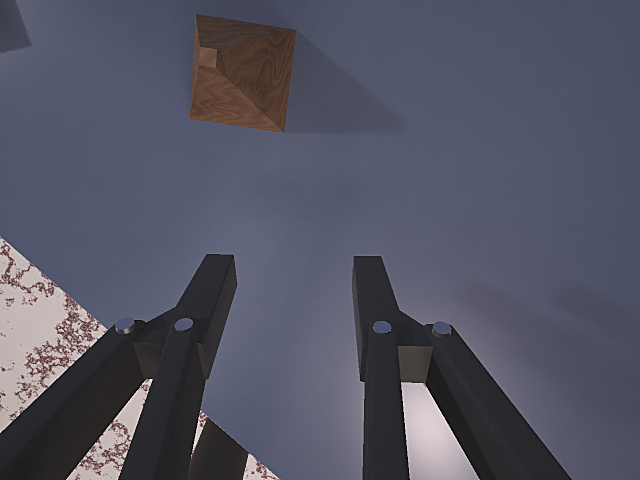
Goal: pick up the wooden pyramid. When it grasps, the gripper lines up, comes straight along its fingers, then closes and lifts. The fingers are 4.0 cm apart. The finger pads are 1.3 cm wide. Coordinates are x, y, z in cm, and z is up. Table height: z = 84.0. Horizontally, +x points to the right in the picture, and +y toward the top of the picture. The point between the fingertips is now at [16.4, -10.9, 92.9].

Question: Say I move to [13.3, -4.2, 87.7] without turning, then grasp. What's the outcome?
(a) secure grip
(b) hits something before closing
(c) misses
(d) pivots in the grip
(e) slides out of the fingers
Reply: a

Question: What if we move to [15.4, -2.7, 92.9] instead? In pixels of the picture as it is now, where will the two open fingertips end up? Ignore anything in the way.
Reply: [182, 5] and [321, 6]

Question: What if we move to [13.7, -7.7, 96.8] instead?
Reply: [76, 202] and [248, 204]

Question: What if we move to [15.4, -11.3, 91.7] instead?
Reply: [215, 270] and [323, 272]
